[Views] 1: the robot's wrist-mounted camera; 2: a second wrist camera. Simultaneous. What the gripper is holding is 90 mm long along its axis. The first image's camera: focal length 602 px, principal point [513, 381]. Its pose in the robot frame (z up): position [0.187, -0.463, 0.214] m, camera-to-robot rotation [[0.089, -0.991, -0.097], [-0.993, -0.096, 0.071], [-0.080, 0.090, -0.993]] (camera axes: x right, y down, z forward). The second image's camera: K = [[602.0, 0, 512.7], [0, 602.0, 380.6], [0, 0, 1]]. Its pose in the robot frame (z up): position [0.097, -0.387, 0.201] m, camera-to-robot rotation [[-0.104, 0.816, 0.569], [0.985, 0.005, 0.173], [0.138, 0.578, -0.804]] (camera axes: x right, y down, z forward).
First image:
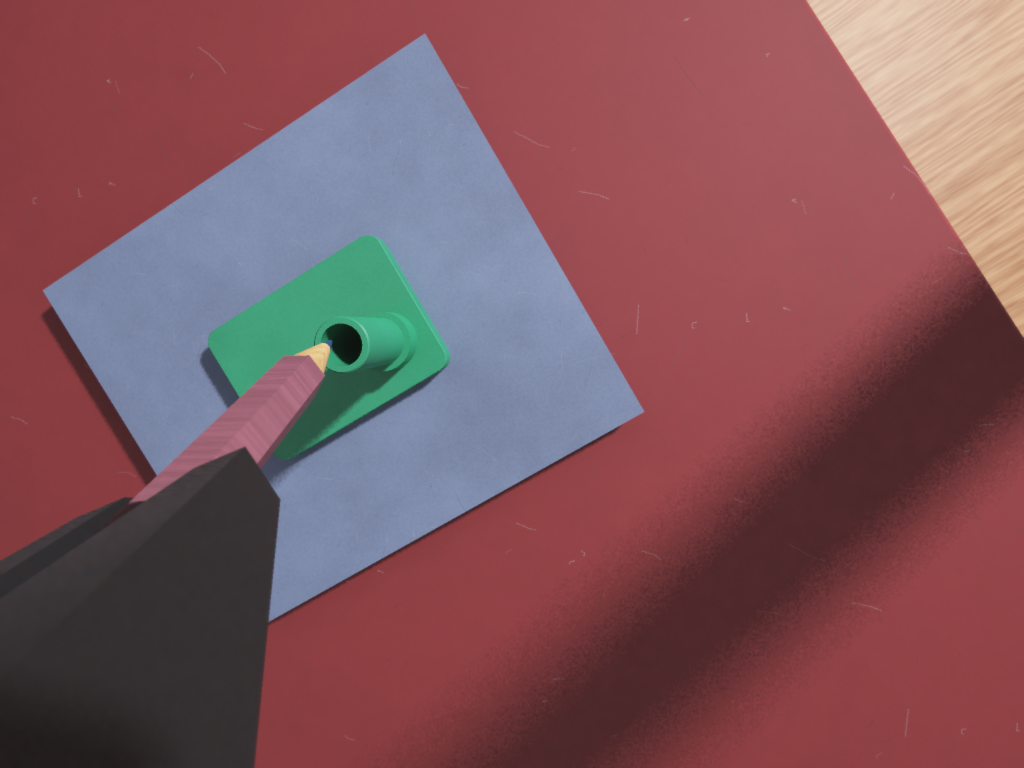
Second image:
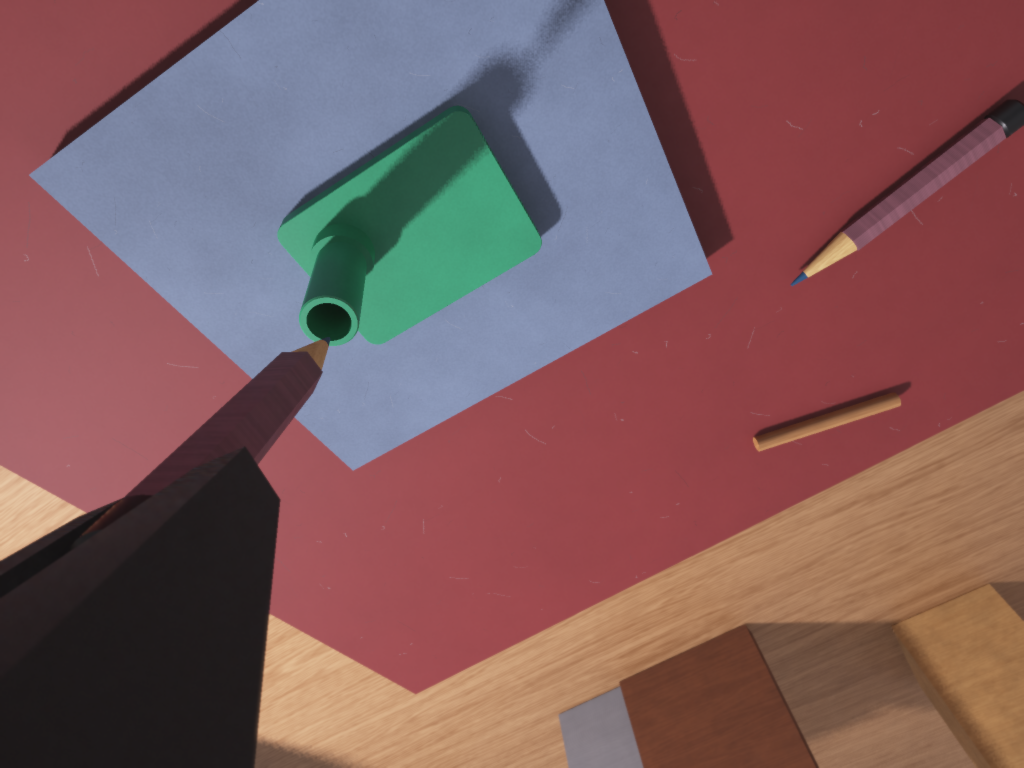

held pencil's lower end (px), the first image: [330, 341]
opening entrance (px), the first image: [341, 344]
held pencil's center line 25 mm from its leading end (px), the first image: [299, 376]
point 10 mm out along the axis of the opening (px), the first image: [326, 346]
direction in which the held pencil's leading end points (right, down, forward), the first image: [-0.03, -0.35, 0.94]
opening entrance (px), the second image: [329, 322]
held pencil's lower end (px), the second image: [328, 338]
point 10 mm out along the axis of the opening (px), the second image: [324, 342]
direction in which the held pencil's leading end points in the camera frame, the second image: [-0.03, -0.35, 0.94]
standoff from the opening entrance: 6.6 mm
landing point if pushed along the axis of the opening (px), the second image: [331, 325]
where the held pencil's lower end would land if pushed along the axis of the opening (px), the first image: [339, 341]
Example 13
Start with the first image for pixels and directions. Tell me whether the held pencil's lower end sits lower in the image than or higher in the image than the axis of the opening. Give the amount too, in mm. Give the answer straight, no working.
1.0 mm higher
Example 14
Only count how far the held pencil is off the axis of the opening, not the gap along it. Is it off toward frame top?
Yes
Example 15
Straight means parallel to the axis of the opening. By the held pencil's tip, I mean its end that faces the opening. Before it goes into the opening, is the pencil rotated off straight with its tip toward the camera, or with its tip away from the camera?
It's rotated with its tip away from the camera.
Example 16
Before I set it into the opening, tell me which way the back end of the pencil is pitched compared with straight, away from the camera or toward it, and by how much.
Toward the camera by 5°
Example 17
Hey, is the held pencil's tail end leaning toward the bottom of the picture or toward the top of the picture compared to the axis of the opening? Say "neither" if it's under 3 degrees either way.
down
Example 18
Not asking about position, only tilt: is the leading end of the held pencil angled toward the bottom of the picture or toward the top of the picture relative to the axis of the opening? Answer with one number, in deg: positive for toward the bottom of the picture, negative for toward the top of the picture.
-16
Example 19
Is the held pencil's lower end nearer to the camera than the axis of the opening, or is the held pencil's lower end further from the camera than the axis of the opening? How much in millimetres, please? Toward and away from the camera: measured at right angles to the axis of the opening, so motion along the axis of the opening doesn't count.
0.3 mm further
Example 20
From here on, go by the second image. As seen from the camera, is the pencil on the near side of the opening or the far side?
far
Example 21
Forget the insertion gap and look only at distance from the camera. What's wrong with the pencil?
Too far from the camera.
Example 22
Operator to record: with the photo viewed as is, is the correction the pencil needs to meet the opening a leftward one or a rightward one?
Leftward
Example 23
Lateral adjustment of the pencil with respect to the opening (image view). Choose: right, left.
Left
